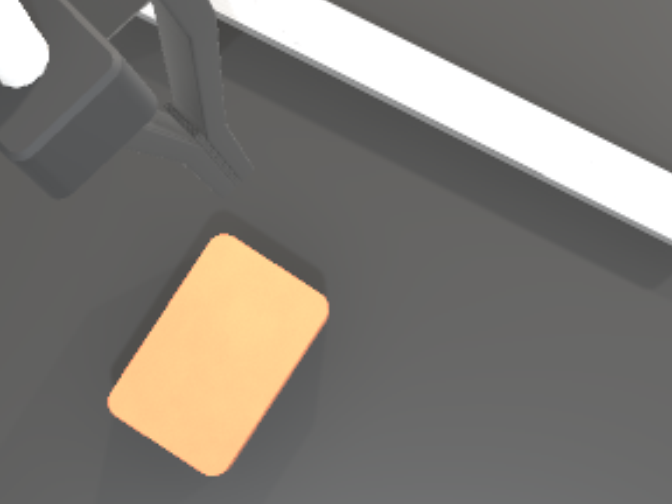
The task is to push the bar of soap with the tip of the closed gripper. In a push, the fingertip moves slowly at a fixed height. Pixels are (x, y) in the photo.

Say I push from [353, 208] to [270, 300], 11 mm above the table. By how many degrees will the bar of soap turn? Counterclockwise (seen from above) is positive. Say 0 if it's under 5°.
0
